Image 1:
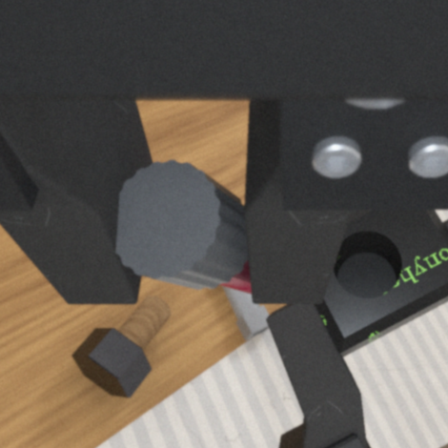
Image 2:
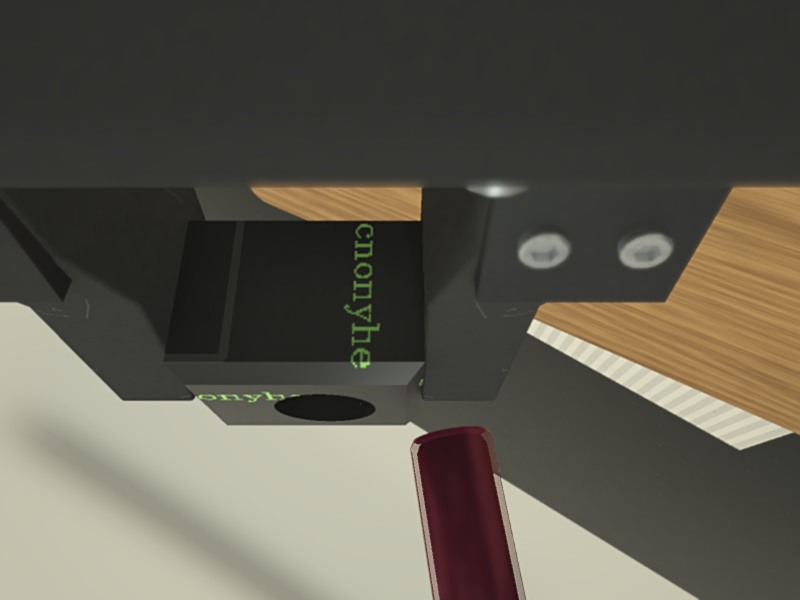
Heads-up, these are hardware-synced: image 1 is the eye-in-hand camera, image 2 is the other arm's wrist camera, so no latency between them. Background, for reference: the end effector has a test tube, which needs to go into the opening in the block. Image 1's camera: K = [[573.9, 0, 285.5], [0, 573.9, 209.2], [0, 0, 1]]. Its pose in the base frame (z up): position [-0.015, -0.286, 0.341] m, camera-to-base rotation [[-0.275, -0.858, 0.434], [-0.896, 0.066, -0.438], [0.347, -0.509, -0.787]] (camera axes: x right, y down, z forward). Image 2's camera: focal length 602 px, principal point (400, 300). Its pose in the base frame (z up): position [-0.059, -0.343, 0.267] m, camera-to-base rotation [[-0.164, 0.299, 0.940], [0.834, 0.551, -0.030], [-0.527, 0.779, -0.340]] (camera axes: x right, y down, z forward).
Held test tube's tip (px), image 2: (449, 435)
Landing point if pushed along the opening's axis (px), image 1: (272, 269)
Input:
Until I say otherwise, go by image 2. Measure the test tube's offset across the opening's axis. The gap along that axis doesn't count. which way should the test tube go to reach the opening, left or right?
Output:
left
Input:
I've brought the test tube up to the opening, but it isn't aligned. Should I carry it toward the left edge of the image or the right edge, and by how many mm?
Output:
The left edge, 16.4 mm
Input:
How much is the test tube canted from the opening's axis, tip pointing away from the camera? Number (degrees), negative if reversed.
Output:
-1
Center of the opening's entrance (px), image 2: (325, 408)
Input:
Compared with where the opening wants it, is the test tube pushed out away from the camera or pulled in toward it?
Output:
Pushed out
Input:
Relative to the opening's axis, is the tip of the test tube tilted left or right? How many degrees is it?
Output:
Left, 8 degrees
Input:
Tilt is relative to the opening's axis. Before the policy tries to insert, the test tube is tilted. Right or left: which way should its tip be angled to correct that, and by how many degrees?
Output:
Right, 8 degrees
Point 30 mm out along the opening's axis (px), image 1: (369, 222)
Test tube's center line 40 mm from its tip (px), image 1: (178, 225)
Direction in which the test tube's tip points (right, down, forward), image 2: [-0.15, -0.90, 0.41]
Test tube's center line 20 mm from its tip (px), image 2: (478, 596)
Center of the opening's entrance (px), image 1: (367, 264)
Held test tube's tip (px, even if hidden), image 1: (271, 268)
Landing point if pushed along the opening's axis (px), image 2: (449, 423)
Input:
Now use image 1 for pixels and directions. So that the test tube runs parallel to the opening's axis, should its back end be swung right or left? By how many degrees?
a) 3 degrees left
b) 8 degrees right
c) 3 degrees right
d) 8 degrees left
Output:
b
